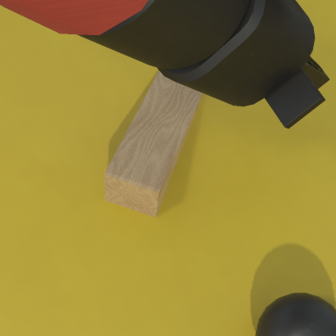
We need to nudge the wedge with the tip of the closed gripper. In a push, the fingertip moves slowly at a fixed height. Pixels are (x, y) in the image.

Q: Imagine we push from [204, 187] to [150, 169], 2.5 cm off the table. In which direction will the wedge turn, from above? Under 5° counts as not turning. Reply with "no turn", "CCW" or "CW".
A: CW
